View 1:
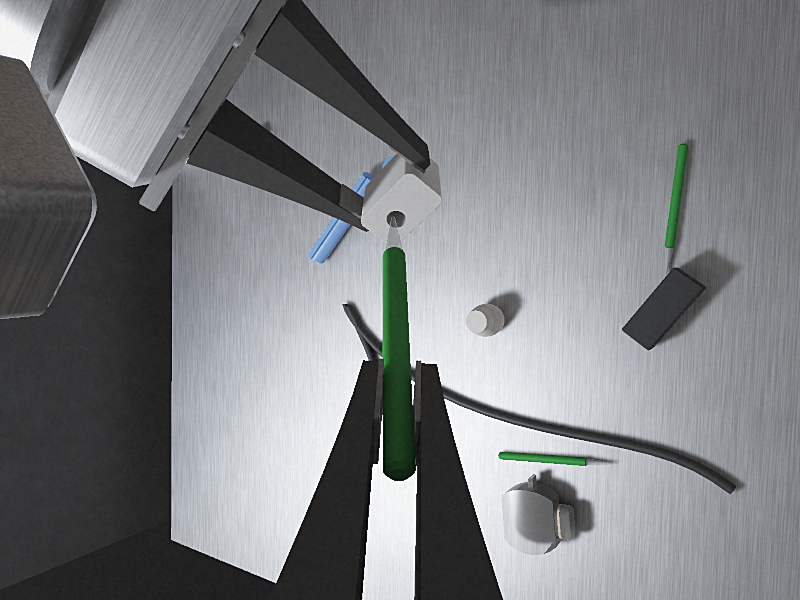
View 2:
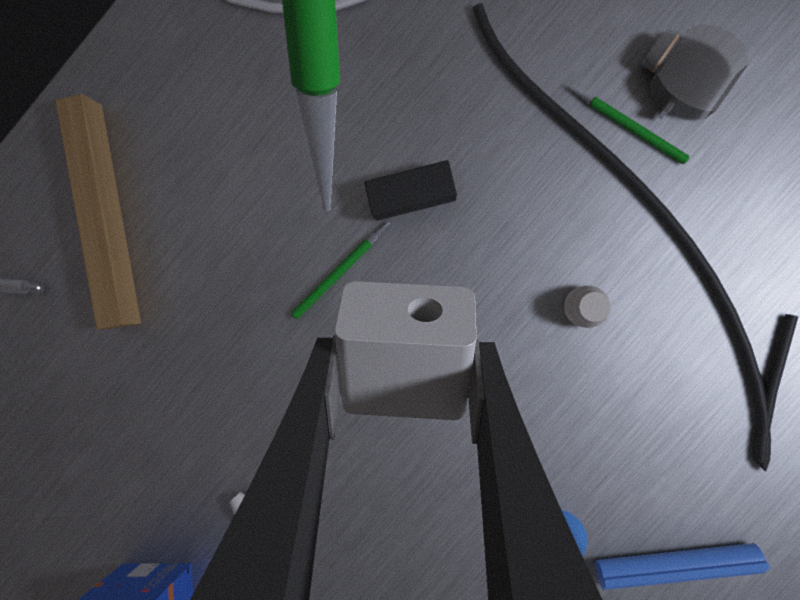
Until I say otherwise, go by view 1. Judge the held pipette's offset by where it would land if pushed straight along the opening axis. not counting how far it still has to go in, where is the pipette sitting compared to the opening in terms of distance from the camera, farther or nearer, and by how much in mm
nearer, 20.1 mm

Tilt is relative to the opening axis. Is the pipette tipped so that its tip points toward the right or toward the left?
Its tip points toward the left.

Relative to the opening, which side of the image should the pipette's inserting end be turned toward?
Right

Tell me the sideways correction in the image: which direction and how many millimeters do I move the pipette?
Right, 1.0 mm

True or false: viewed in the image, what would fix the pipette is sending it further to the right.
True

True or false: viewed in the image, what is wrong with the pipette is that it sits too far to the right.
False
